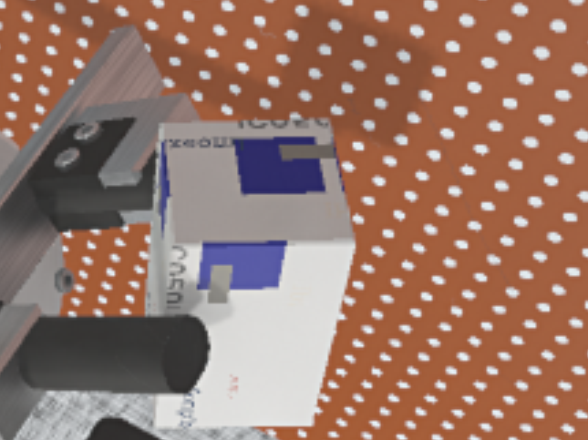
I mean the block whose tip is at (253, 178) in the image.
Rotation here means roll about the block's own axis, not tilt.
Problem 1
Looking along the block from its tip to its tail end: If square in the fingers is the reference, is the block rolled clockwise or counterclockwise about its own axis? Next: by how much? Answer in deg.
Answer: counterclockwise, 29.3 deg
